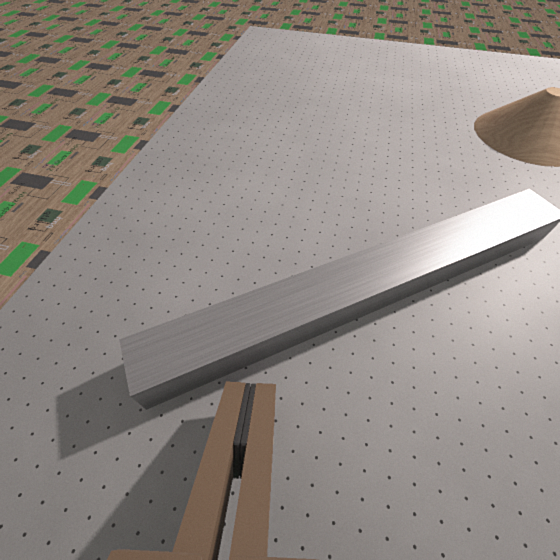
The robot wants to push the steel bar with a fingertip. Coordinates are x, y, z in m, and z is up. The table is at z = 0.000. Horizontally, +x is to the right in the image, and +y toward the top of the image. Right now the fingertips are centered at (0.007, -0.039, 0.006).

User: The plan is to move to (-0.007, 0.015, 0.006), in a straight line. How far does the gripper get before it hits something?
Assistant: About 0.007 m

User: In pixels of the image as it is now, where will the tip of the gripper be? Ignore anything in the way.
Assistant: (226, 280)

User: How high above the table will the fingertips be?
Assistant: 0.006 m

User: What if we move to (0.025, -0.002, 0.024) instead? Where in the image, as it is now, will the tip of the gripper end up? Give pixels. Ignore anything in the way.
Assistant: (297, 290)
